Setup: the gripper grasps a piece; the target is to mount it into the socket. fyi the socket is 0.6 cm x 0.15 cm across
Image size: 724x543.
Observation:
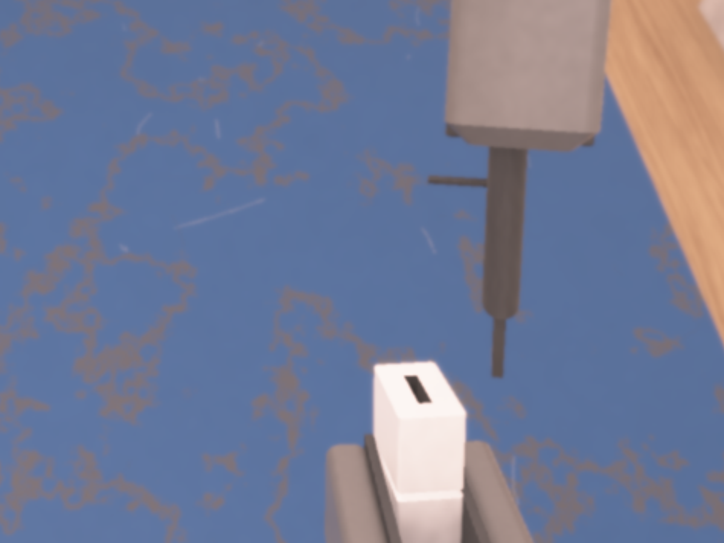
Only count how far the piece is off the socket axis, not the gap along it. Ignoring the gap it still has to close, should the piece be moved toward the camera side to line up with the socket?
Yes

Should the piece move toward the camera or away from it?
toward

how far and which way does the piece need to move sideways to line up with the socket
8 mm left

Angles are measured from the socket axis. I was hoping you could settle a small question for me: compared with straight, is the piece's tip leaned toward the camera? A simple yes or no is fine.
No

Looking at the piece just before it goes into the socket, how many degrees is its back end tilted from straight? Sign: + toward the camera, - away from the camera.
+2°

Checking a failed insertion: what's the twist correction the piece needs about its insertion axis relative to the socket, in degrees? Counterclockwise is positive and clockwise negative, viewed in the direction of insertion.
20°
